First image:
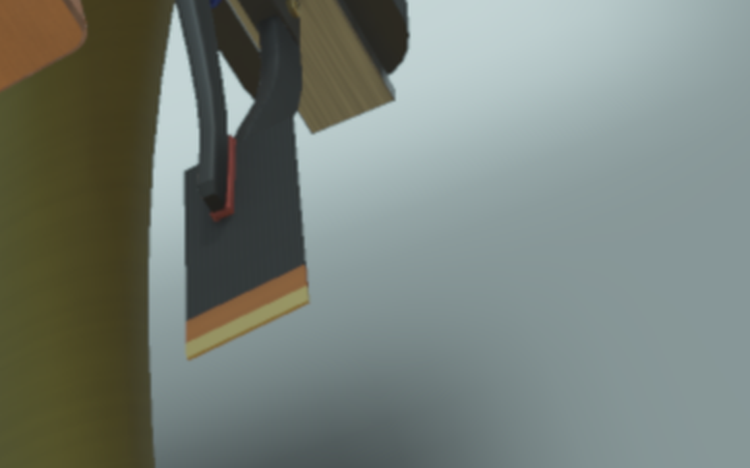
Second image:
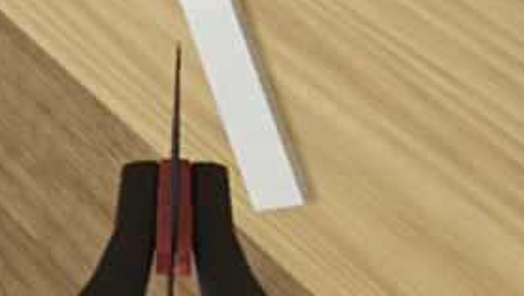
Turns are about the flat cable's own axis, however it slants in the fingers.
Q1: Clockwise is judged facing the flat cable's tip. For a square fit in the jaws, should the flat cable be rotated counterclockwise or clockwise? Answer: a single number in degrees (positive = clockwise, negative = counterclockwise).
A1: 3
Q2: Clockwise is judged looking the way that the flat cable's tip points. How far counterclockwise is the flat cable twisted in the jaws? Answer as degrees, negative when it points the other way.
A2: -3
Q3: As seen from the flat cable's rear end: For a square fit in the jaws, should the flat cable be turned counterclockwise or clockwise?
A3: counterclockwise
